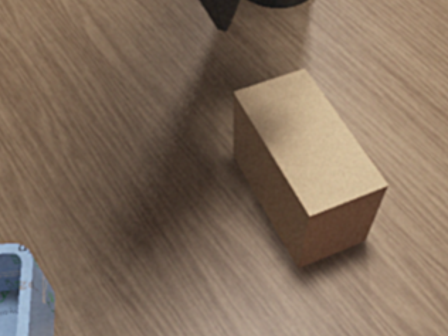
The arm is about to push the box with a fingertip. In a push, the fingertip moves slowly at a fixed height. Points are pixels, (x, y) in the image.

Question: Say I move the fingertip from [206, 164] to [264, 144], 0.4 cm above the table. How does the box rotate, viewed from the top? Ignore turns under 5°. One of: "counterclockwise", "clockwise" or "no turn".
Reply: clockwise

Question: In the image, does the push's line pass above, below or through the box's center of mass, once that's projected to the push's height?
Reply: Above it

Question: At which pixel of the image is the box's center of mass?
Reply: [301, 168]
